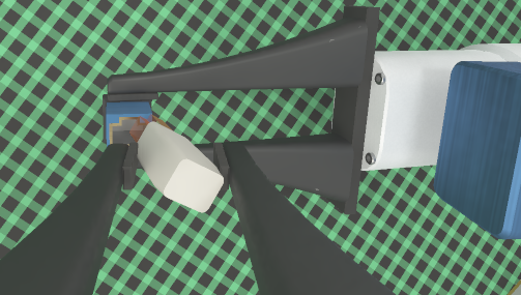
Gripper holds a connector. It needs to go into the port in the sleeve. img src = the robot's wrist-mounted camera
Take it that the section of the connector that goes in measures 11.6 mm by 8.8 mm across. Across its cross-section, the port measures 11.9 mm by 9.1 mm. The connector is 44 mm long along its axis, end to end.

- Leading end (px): (148, 130)
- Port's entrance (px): (129, 135)
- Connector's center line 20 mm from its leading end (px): (165, 151)
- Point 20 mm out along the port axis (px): (132, 156)
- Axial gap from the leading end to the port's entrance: 6 mm
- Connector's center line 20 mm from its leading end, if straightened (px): (154, 153)
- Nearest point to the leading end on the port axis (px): (130, 140)
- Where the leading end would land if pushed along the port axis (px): (146, 125)
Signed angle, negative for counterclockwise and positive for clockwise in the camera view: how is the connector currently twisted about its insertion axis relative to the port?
31°
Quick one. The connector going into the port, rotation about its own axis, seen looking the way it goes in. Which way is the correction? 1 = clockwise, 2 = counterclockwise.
2
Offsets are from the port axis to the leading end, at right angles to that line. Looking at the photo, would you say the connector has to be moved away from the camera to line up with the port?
Yes
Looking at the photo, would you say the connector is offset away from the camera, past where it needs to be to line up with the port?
No
